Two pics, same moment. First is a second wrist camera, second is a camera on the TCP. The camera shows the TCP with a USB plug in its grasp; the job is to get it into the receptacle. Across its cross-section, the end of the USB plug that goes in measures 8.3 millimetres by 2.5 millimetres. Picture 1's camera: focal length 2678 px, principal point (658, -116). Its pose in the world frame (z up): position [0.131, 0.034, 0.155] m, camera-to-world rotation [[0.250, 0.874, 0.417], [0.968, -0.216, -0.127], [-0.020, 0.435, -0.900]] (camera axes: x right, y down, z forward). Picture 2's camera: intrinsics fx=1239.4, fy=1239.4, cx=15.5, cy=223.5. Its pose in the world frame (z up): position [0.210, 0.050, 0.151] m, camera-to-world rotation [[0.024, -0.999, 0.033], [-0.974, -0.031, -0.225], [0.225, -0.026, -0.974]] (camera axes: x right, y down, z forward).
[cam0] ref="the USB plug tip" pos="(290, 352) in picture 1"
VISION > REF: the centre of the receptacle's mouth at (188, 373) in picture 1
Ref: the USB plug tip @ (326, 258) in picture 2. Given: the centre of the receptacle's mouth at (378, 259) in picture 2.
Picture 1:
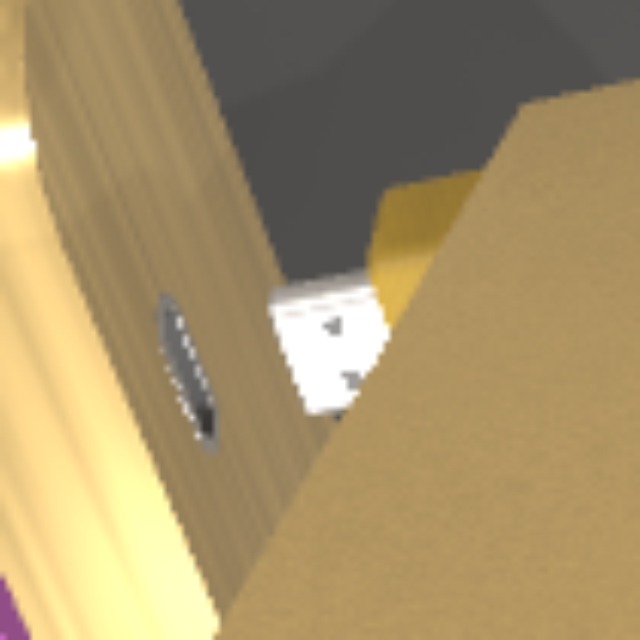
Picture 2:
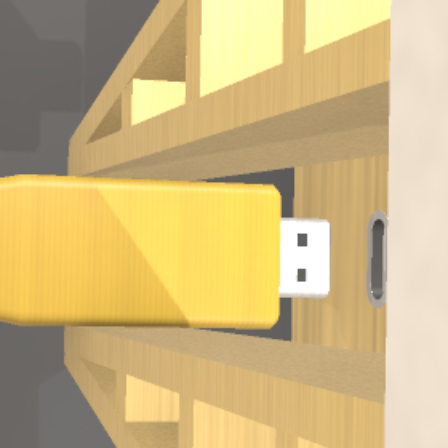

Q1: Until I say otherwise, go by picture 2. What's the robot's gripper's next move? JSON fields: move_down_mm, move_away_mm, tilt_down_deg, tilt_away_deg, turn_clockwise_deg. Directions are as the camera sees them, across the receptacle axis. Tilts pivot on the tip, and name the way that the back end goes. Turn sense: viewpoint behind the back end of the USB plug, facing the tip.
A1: {"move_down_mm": -0.1, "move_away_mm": 0.1, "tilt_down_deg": 0, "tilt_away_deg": 0, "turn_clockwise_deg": 0}
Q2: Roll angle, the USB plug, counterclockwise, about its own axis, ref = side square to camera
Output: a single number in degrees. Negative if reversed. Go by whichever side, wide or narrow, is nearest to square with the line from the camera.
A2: 1
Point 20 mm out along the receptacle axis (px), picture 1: (528, 304)
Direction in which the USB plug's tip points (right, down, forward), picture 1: [-0.97, 0.21, 0.13]
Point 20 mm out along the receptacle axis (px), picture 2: (200, 254)
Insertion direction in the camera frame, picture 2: [0.97, 0.03, 0.22]
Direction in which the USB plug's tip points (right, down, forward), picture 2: [0.97, 0.03, 0.22]
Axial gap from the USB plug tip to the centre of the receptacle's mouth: 6.1 mm
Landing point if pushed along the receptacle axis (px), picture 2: (378, 260)
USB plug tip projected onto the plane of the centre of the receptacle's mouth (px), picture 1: (187, 373)
